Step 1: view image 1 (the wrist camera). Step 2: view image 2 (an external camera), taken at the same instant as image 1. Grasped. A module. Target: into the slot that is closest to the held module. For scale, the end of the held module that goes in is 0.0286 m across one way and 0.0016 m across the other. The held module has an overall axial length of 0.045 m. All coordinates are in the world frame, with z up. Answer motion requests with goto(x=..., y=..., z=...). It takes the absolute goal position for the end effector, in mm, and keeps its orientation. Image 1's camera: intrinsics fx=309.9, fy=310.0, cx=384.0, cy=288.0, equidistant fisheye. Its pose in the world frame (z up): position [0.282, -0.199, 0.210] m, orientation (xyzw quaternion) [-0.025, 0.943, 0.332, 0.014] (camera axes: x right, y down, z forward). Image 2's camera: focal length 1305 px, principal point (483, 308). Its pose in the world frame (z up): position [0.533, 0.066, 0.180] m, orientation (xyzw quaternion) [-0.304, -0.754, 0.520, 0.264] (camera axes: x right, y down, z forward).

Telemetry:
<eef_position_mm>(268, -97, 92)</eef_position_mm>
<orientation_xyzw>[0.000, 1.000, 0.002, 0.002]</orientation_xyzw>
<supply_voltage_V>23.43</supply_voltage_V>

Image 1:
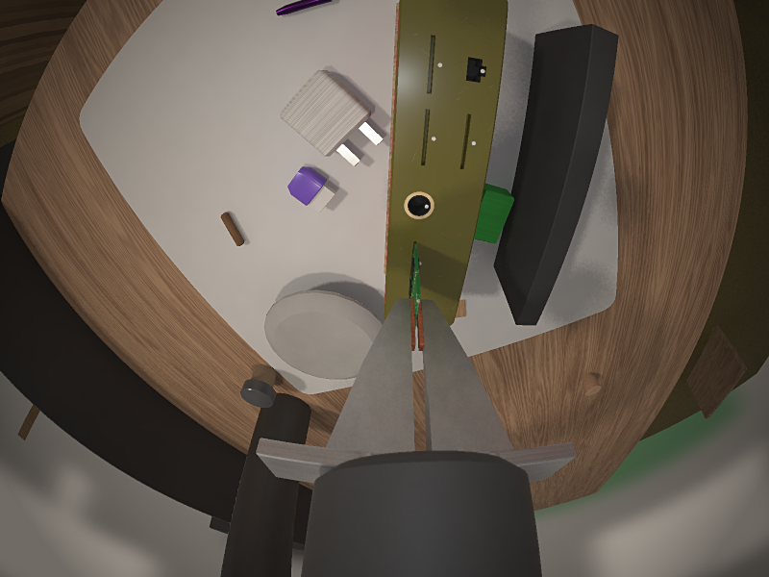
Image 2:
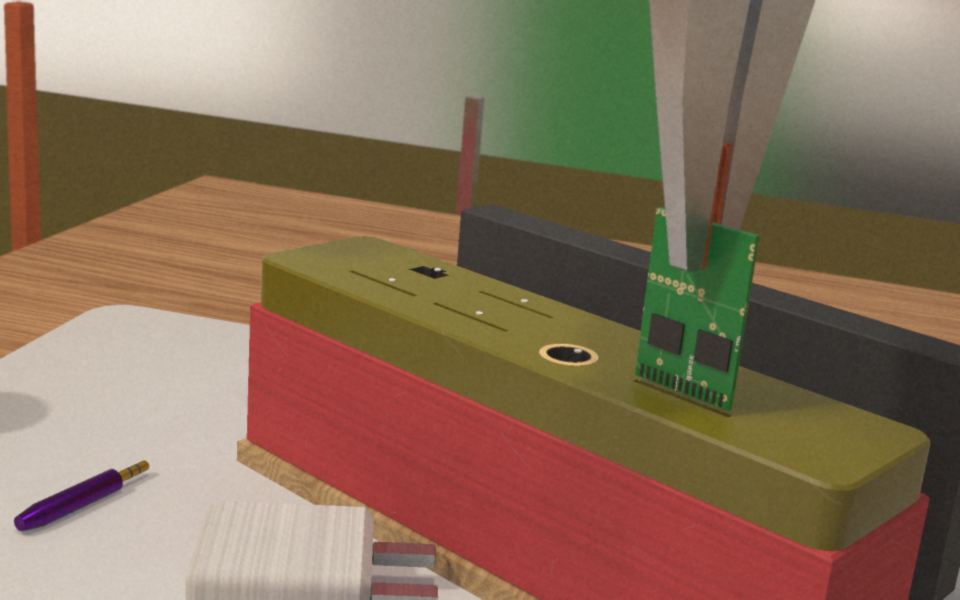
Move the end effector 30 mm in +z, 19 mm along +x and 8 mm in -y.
goto(x=287, y=-105, z=122)

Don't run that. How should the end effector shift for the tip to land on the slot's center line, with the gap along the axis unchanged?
goto(x=268, y=-97, z=92)
